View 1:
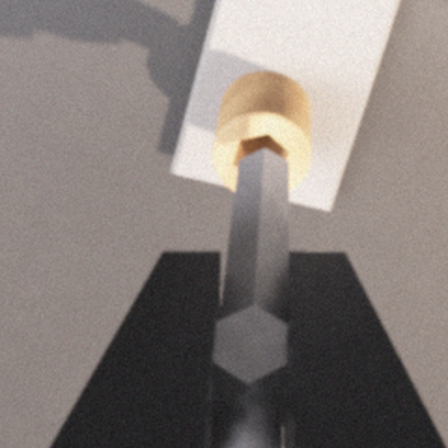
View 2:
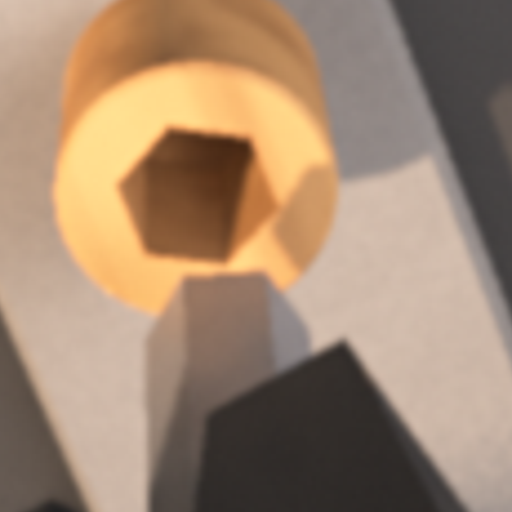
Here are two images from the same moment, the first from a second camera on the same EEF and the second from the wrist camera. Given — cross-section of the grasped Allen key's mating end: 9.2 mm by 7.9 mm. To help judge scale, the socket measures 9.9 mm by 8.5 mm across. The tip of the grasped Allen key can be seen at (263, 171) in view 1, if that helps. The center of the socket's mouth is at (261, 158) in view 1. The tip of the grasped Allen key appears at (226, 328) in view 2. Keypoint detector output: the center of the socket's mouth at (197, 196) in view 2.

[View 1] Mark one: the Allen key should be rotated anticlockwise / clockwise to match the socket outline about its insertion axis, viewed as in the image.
clockwise
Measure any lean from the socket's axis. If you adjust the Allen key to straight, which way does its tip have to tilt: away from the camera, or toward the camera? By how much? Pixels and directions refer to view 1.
Toward the camera, 2 degrees
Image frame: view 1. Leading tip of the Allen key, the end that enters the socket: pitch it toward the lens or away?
Toward the lens
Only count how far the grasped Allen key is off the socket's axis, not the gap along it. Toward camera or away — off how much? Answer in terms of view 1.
3.8 mm toward the camera.
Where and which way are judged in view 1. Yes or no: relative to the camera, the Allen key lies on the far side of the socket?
No
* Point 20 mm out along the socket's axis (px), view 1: (251, 261)
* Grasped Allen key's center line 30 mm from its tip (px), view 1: (250, 358)
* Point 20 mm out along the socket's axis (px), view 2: (208, 420)
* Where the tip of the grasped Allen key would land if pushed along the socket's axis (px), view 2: (221, 251)
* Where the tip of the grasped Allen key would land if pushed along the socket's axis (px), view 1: (266, 138)
